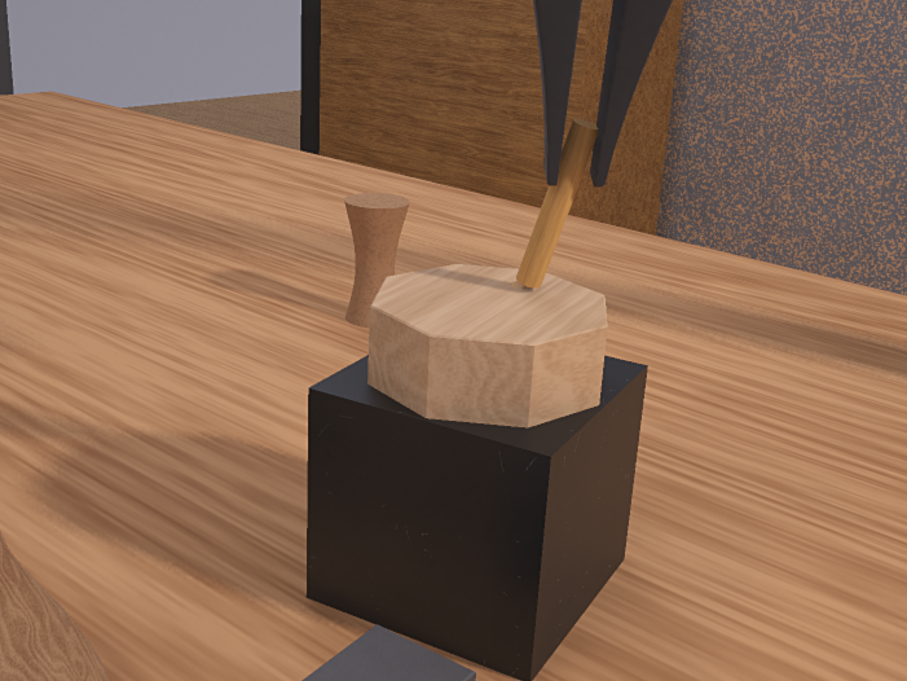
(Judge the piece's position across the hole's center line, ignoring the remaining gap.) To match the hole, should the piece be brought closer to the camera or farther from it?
Farther
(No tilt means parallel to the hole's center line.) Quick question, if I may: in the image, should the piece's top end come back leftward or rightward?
It should come back 14° leftward.
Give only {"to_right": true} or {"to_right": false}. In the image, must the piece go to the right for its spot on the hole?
{"to_right": false}
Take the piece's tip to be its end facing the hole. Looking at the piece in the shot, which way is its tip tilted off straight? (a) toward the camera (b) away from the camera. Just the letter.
b
